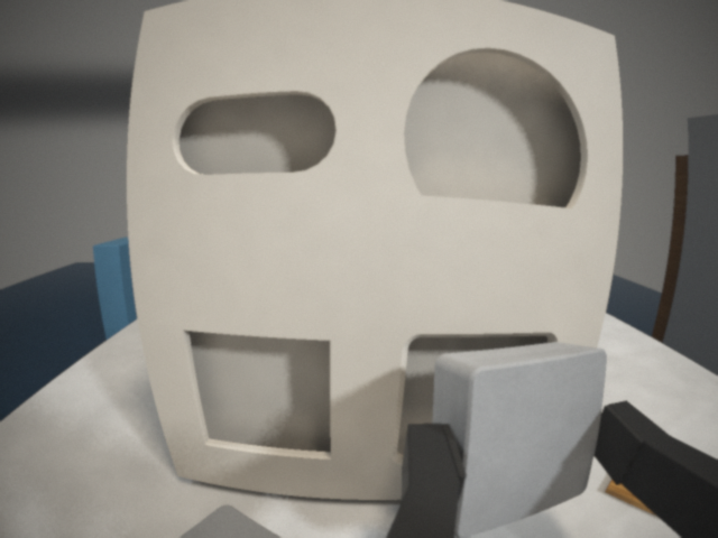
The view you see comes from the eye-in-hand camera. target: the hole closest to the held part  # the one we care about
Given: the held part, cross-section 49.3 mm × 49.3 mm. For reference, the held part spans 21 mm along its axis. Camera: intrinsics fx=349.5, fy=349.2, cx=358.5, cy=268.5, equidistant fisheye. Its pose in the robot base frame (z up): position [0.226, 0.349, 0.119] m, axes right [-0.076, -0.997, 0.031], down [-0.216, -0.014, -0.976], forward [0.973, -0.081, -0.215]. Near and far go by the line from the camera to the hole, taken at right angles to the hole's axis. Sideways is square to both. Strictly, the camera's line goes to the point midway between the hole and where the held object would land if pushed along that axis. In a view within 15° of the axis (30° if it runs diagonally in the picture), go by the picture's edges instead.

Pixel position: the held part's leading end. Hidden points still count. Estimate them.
(501, 423)

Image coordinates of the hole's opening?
(475, 406)

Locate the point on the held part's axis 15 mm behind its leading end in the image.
(529, 438)

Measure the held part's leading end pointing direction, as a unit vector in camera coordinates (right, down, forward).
[-0.20, 0.07, 0.98]

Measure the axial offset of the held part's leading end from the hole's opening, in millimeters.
11.2

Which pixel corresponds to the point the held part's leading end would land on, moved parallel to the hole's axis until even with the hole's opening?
(490, 404)

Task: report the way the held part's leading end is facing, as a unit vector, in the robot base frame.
[0.95, 0.12, -0.28]

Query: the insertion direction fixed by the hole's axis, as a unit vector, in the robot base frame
[1.00, -0.08, 0.00]

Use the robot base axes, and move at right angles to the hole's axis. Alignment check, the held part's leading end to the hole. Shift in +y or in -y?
+y

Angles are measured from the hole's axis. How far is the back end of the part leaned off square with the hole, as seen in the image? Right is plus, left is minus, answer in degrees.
18.4°

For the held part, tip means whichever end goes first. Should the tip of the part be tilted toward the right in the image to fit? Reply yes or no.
yes

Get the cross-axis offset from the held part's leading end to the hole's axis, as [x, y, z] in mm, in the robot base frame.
[0.4, 5.5, -0.4]

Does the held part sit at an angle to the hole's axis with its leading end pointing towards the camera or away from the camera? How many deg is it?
7.9° away

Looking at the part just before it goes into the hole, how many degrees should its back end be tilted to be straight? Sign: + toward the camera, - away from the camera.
-7.9°

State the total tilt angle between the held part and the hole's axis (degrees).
20.0
